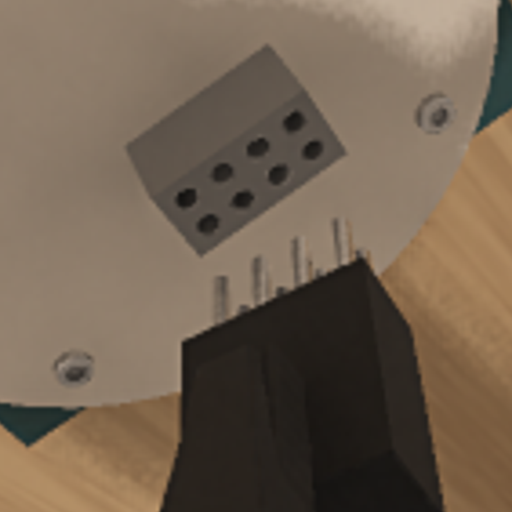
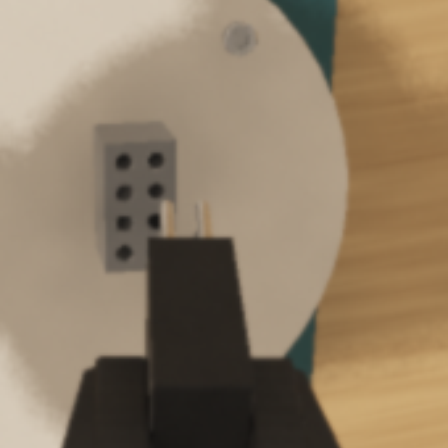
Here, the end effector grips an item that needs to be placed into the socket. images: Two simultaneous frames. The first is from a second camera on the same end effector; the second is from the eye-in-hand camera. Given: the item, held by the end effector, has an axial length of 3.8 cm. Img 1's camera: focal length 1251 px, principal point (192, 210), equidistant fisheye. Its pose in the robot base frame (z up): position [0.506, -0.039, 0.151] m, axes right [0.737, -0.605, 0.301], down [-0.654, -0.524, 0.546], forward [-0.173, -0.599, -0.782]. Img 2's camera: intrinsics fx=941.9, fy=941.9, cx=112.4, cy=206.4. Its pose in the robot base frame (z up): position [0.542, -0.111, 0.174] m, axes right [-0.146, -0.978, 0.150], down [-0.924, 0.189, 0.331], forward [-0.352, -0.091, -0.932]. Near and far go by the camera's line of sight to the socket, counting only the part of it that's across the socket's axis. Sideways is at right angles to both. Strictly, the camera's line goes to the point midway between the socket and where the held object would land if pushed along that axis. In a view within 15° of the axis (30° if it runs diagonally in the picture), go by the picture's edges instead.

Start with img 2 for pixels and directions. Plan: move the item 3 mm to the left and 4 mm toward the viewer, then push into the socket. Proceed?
No. Swing the item's rear end 15 degrees to the right and 10 degrees toward the viewer, pivoting on its tip. Then make that move, and slide it straight in.
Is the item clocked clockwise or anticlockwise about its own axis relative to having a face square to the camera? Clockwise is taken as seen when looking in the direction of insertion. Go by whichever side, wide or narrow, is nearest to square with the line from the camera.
clockwise
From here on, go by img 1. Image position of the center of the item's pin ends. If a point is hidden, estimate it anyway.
(291, 269)
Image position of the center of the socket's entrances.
(251, 175)
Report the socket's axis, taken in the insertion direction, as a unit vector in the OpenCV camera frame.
[-0.30, -0.55, 0.78]
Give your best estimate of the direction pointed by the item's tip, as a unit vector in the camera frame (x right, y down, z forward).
[0.01, -0.58, 0.82]
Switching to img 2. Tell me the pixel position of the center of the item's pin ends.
(182, 248)
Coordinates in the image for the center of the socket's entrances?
(140, 208)
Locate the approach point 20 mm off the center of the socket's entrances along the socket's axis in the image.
(166, 255)
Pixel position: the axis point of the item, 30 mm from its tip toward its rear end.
(194, 400)
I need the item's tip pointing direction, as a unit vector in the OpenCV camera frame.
[0.01, -0.58, 0.82]
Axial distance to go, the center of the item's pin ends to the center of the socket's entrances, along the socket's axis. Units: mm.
13 mm
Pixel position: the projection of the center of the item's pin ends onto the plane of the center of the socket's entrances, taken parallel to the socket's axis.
(165, 218)
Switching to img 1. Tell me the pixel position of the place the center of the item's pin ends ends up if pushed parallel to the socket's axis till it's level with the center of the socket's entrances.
(252, 206)
